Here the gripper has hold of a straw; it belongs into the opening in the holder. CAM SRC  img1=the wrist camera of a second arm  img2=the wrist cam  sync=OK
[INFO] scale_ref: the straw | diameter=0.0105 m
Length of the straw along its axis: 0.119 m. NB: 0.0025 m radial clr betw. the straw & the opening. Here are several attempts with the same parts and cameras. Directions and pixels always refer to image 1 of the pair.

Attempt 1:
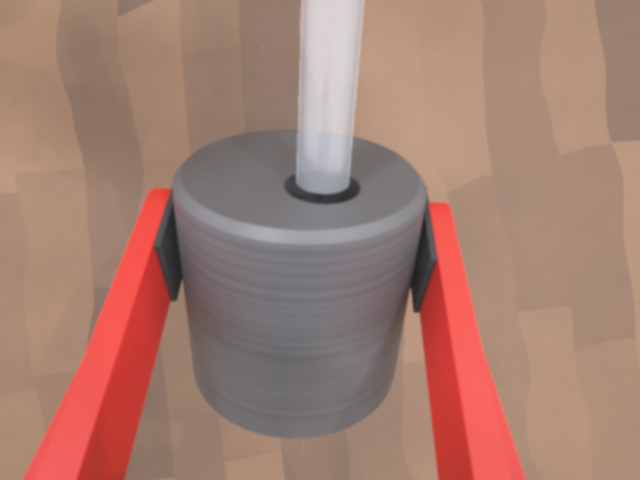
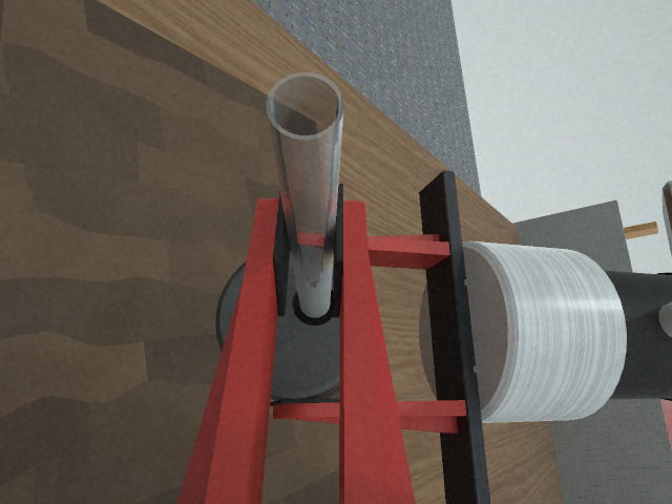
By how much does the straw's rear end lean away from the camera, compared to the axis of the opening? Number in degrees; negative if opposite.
0
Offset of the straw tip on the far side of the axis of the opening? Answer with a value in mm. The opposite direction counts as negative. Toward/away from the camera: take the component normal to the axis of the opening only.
0.0

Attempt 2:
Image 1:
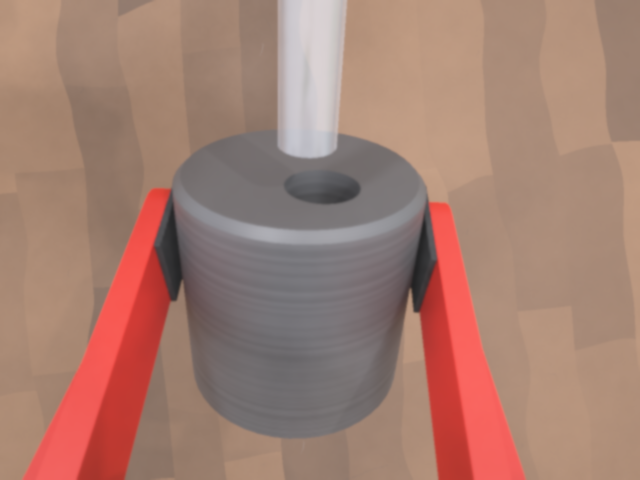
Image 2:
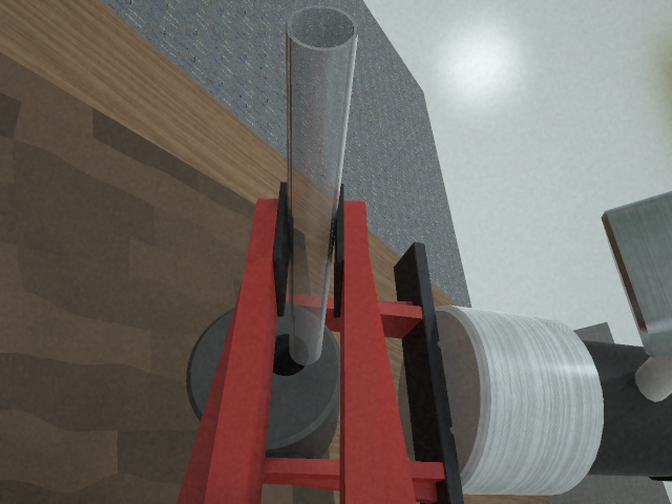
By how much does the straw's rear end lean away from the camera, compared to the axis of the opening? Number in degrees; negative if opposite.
-2
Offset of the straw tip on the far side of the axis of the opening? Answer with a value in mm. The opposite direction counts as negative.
-6.8

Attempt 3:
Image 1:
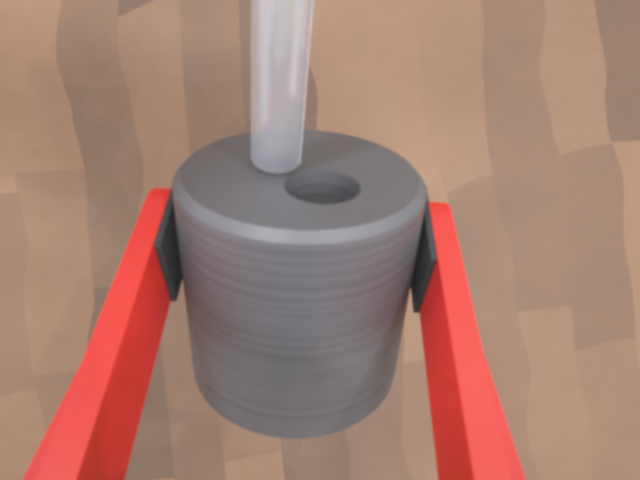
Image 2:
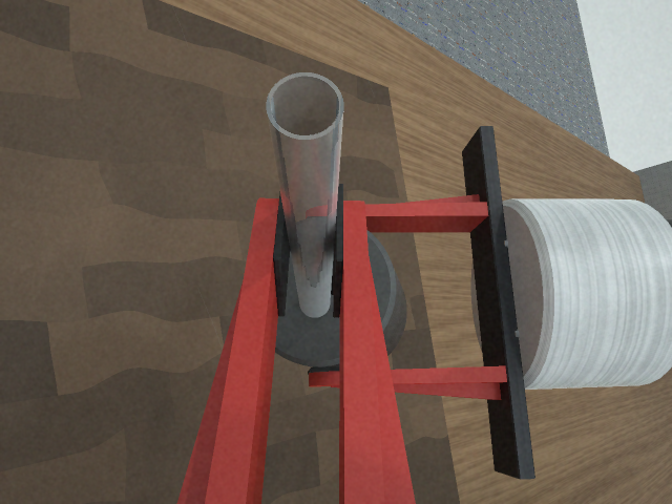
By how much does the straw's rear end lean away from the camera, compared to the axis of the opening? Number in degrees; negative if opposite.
-13
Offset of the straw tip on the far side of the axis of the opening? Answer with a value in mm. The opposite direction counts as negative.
8.7
